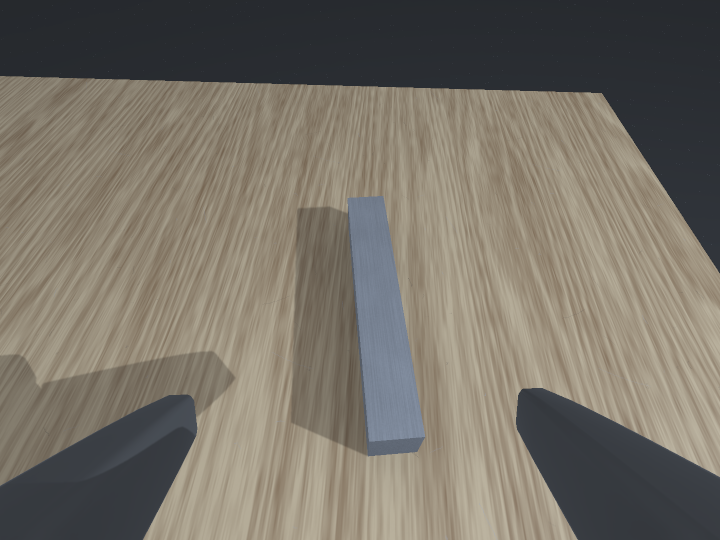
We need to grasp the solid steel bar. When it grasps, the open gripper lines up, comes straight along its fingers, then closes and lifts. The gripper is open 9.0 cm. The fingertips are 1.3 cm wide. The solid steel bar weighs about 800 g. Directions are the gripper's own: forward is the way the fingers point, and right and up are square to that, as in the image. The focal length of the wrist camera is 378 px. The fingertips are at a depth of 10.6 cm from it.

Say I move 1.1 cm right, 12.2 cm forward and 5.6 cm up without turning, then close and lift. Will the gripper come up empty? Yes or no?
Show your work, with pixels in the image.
Open fingertips: [294, 196] and [454, 195]
Their height above the table: 5.4 cm
Way in: clear.
Between the pads: nothing. They close 2.7 cm to the side of it.
Answer: Yes
